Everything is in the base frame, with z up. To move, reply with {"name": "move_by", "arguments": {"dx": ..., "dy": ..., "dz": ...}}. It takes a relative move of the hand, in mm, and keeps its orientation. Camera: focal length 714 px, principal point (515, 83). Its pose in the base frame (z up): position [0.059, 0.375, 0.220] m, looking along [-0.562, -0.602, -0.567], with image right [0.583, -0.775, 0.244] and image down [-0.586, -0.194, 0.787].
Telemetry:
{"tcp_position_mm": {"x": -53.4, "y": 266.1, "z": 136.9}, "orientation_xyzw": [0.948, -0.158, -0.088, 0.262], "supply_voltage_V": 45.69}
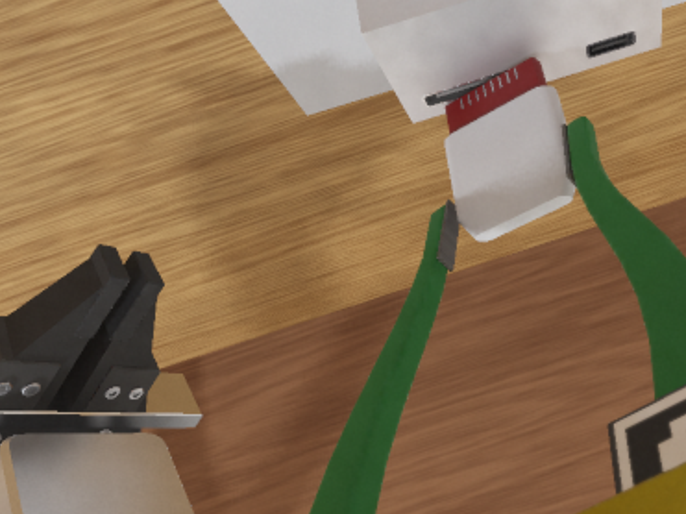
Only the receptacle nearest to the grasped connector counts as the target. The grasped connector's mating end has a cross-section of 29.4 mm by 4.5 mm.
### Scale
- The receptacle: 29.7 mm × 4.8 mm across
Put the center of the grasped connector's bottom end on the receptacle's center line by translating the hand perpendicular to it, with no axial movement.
{"name": "move_by", "arguments": {"dx": -2.1, "dy": 2.5, "dz": 0.0}}
